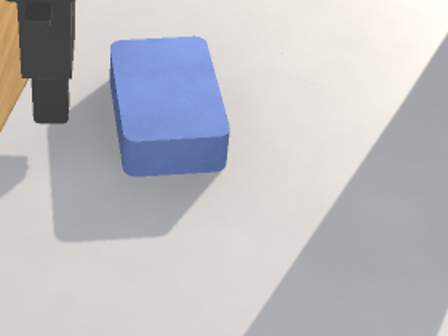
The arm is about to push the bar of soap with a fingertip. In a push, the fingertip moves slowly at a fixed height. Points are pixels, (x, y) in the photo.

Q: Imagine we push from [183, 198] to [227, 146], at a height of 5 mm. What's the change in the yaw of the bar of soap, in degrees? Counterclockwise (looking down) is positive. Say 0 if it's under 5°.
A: 24
